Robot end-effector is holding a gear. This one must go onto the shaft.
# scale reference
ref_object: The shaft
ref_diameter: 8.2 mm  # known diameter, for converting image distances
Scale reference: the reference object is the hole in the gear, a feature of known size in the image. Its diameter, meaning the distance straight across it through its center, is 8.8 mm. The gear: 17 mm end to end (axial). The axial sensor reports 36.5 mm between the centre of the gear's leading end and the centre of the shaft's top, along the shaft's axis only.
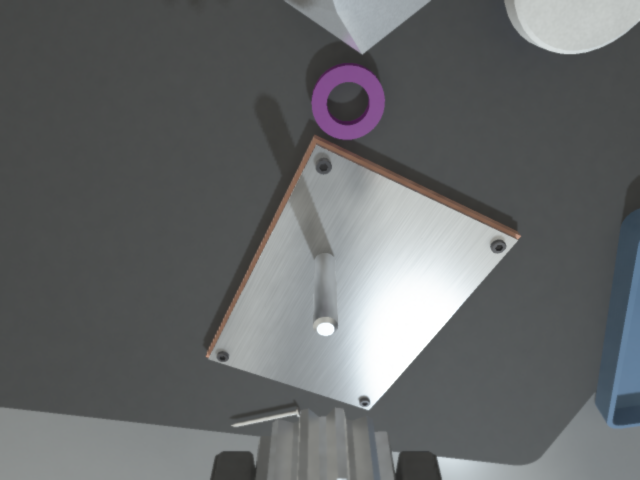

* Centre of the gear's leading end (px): (324, 450)
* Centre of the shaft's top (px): (325, 329)
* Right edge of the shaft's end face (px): (334, 329)
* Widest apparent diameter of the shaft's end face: 17 px
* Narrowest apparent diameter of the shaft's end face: 12 px
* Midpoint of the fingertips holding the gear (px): (325, 470)
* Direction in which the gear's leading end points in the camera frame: [-0.01, -0.52, 0.85]
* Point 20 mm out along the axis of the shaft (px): (326, 379)
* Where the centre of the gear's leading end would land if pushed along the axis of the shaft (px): (324, 345)
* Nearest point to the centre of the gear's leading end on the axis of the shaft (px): (326, 433)
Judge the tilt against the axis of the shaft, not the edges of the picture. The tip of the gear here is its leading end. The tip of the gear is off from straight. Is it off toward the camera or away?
away
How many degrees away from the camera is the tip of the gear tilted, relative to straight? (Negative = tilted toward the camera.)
2°
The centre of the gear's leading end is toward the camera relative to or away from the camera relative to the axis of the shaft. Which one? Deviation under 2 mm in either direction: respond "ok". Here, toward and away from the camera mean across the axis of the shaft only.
Away
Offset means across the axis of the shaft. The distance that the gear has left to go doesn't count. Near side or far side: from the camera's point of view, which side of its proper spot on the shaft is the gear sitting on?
Far side
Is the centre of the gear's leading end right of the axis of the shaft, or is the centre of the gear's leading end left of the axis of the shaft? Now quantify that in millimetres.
0.6 mm left
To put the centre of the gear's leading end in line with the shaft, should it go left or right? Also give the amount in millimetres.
0.6 mm right
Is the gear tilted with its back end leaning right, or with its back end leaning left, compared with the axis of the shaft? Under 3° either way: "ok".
ok
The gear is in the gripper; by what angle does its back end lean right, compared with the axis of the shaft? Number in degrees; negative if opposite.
1
